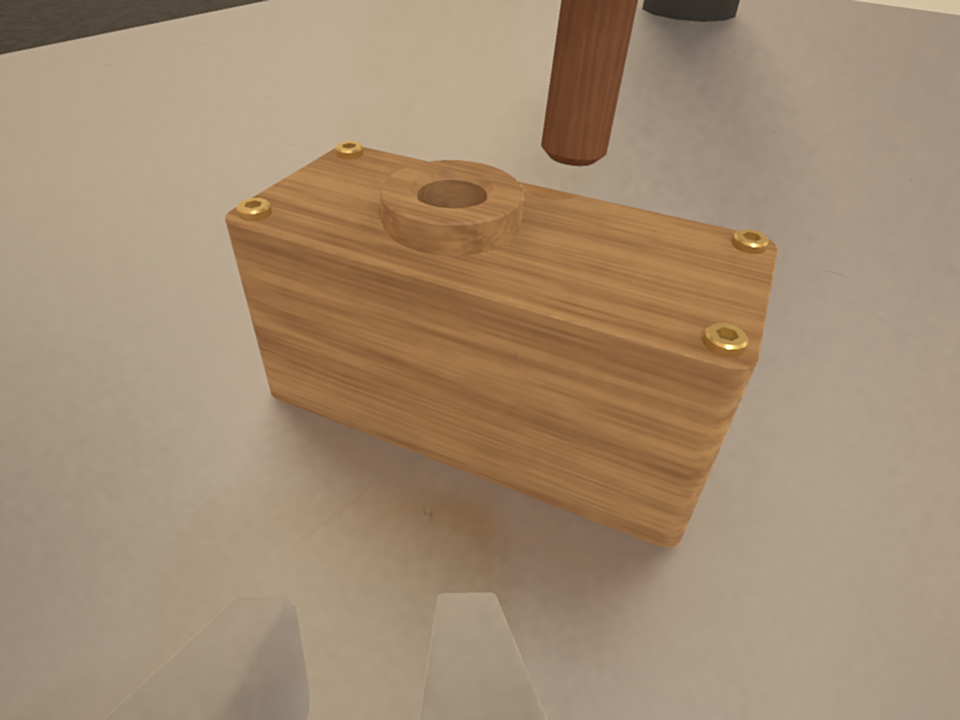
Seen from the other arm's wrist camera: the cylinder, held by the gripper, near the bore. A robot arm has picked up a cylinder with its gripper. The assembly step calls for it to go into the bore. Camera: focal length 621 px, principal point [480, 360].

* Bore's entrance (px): [452, 188]
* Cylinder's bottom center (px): [572, 158]
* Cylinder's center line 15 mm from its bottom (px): [585, 80]
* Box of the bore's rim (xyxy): [417, 173, 487, 204]
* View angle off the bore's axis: 65 degrees
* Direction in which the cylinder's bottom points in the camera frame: [-0.08, 0.80, 0.59]
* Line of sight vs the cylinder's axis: 73 degrees
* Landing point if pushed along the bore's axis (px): [569, 174]
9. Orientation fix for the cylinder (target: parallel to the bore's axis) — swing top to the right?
No
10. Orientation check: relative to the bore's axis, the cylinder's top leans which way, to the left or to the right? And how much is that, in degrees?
Right, 3 degrees
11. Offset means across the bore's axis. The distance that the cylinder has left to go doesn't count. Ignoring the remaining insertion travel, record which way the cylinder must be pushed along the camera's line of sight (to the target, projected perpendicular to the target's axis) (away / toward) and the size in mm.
Toward, 9.9 mm
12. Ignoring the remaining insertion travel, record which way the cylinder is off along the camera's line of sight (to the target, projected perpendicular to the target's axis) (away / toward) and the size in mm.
Away, 9.9 mm
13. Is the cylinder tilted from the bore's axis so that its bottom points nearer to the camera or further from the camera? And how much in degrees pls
Nearer, 5 degrees
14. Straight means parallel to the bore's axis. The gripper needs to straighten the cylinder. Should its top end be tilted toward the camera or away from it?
toward
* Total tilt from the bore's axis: 5 degrees
